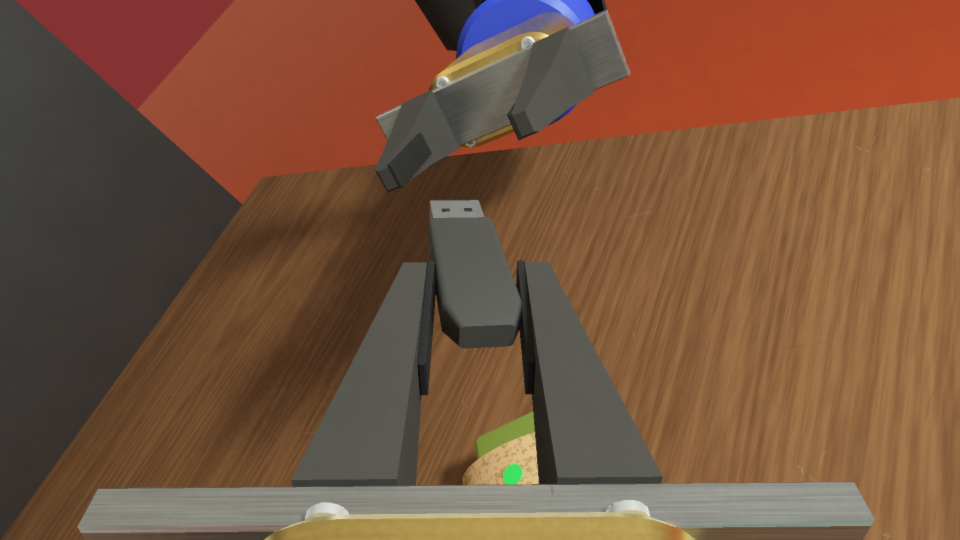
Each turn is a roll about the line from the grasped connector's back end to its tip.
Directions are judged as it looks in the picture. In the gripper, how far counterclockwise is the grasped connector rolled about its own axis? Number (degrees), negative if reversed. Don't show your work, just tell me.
-3.1
